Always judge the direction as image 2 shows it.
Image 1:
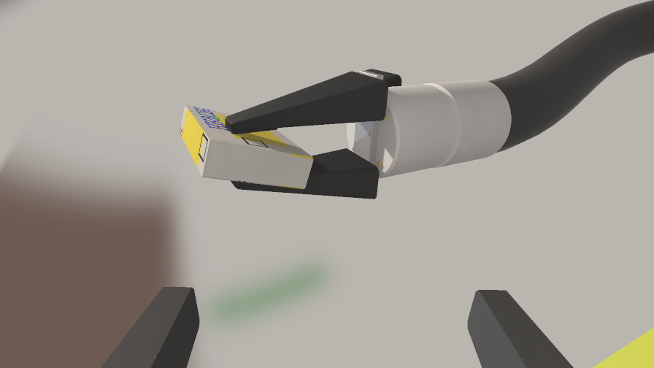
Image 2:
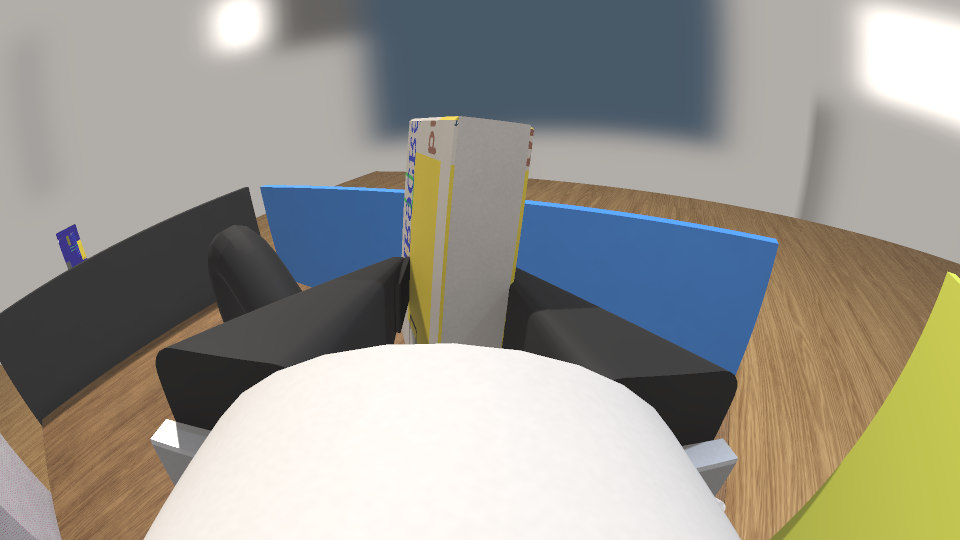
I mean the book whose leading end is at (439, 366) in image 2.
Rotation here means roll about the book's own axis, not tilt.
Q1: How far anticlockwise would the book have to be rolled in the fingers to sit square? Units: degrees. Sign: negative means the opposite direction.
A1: -16.8

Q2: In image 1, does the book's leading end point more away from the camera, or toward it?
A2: toward

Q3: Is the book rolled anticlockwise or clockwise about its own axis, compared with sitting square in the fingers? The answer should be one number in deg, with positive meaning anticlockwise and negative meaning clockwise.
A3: 16.8
